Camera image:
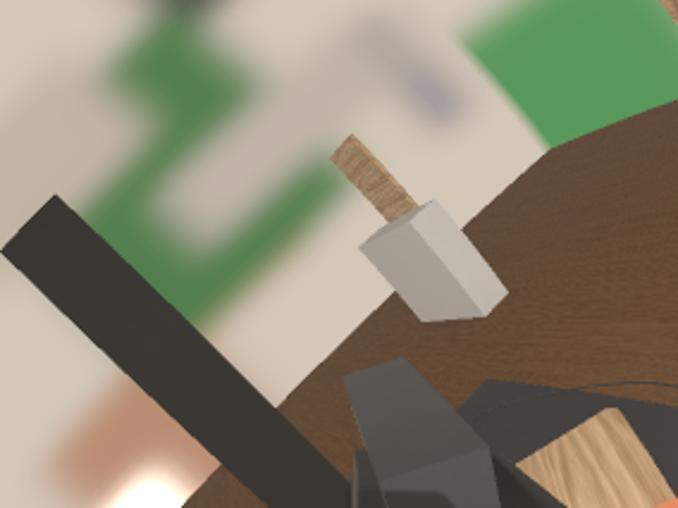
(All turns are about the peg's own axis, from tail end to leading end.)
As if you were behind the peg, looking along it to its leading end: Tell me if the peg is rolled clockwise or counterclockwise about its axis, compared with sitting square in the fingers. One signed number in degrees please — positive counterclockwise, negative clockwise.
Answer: 19
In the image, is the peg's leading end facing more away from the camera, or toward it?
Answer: Away
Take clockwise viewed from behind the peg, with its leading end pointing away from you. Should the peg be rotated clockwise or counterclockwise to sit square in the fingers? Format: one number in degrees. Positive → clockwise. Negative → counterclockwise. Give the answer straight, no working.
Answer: 19
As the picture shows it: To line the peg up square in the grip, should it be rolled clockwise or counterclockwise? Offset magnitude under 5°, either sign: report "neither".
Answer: Clockwise
